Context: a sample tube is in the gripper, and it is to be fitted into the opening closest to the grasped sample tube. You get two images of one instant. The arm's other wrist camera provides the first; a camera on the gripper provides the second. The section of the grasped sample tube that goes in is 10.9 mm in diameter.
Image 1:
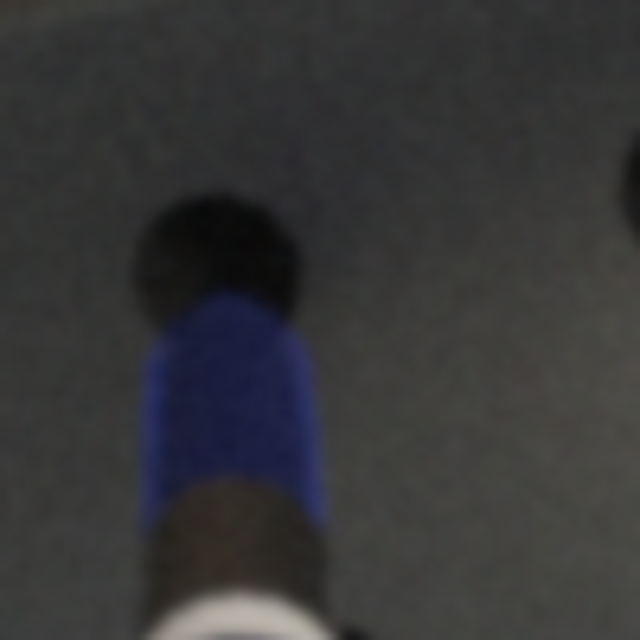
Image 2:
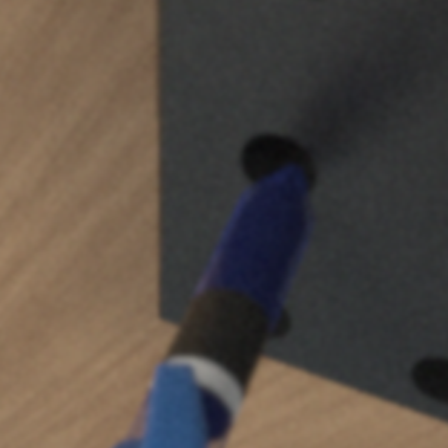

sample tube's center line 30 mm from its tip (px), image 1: [234, 543]
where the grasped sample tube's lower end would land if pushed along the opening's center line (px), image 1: [227, 312]
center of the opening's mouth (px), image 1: [217, 276]
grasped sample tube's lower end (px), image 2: [294, 174]
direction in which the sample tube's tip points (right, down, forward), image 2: [0.32, -0.74, 0.58]
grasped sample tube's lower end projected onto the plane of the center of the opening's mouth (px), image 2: [295, 172]
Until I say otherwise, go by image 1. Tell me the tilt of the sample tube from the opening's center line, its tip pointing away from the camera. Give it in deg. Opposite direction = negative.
-1
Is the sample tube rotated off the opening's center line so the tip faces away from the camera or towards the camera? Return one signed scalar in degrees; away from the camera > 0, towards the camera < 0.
-1
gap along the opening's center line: 0.3 mm
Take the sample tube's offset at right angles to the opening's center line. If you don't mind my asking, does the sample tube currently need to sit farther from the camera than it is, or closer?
closer
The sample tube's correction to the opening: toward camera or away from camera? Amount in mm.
Toward camera, 2.2 mm.
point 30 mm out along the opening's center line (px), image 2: [196, 316]
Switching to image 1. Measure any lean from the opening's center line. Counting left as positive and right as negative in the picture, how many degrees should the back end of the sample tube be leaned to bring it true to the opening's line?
8°
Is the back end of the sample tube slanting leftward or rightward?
It slants rightward.
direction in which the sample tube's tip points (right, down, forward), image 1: [-0.02, -0.63, 0.78]
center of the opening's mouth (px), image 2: [278, 167]
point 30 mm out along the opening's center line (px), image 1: [155, 475]
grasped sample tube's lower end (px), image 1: [226, 314]
